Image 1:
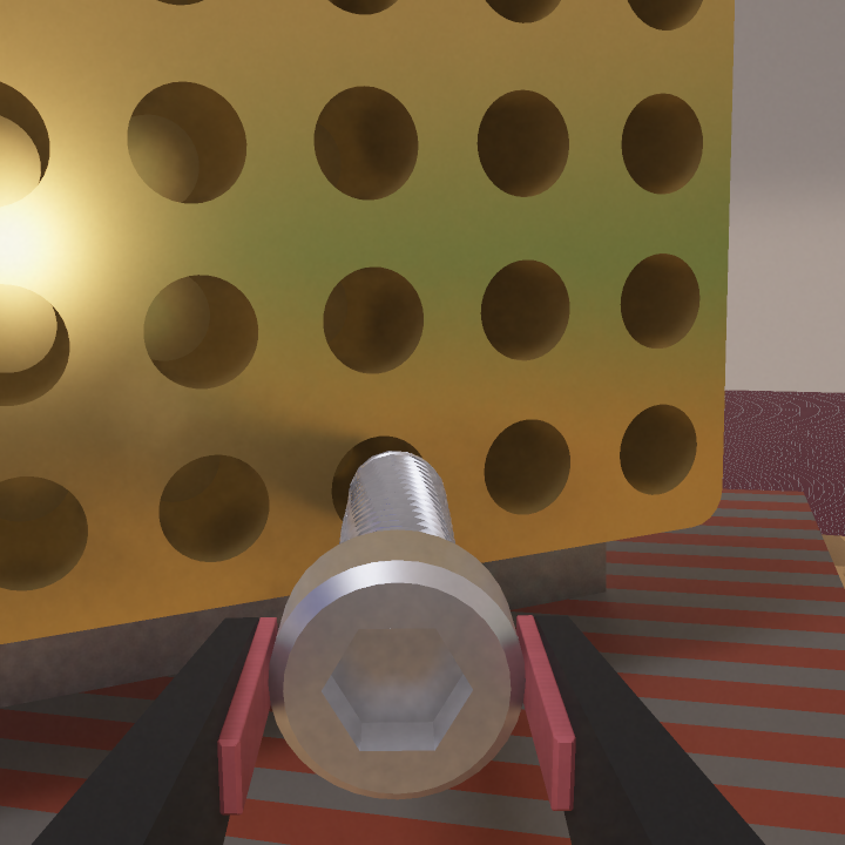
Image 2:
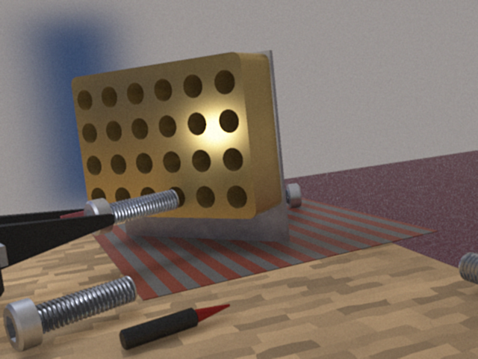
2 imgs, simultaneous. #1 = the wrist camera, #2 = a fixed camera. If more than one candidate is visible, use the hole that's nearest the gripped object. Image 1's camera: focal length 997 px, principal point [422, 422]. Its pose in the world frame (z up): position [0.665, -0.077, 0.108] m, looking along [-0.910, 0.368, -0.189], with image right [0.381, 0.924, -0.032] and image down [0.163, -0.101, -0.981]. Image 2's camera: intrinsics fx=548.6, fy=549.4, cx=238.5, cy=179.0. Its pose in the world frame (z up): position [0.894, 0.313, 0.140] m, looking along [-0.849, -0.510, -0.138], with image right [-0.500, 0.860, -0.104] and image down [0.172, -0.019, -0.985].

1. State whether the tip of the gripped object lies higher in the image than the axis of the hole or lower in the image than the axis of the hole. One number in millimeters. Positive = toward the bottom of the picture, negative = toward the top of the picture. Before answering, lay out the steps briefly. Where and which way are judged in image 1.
Tip at [396, 496], hole at [381, 486]
Gap along the axis ≈ 5.6 mm
Pushed straight in, it lands at [387, 490]
Its miss has a component of 4.3 px toward the bottom of the picture
Scale that way ≈ 4.7 px/mm
Offset = 4.3 / 4.7 = 0.9 mm
So: 0.9
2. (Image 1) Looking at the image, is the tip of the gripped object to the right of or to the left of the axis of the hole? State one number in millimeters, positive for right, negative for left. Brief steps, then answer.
Tip at [396, 496], hole at [381, 486]
Gap along the axis ≈ 5.6 mm
Pushed straight in, it lands at [387, 490]
Its miss has a component of 6.0 px right
Scale that way ≈ 4.56 px/mm
Offset = 6.0 / 4.56 = 1.3 mm
So: 1.3
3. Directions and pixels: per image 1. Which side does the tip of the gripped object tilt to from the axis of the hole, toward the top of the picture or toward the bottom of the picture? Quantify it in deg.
Up, 1°
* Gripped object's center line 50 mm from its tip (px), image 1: [397, 584]
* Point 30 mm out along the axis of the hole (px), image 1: [438, 524]
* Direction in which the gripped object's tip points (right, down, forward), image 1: [-0.03, -0.20, 0.98]
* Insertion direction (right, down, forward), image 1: [-0.38, -0.16, 0.91]
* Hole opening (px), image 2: [176, 197]
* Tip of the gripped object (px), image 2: [173, 199]
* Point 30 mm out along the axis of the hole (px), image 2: [156, 203]
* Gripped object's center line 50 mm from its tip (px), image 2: [127, 210]
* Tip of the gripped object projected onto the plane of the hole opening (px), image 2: [177, 198]
